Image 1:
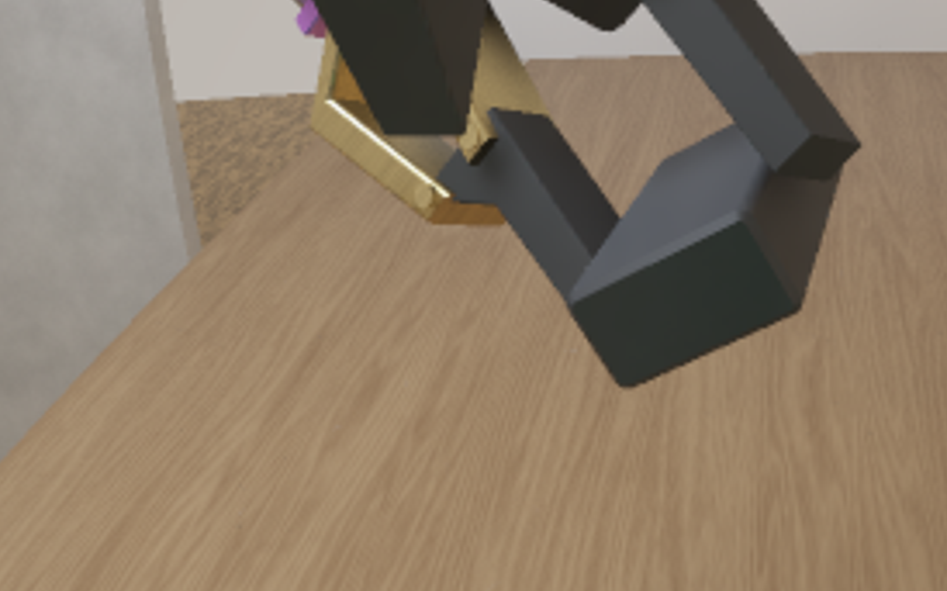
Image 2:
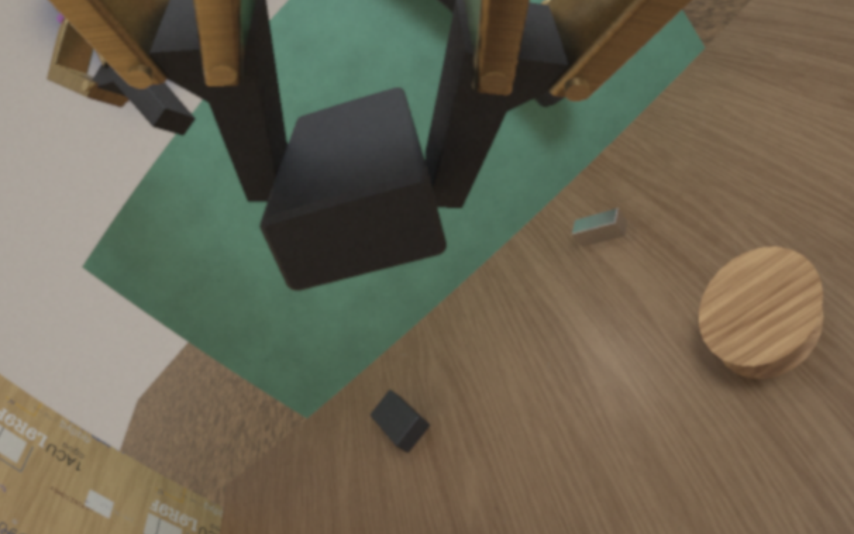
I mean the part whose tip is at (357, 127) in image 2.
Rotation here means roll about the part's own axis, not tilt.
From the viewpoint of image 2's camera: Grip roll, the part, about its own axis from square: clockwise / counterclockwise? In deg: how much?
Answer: counterclockwise, 19°
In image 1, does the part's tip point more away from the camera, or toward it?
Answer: toward
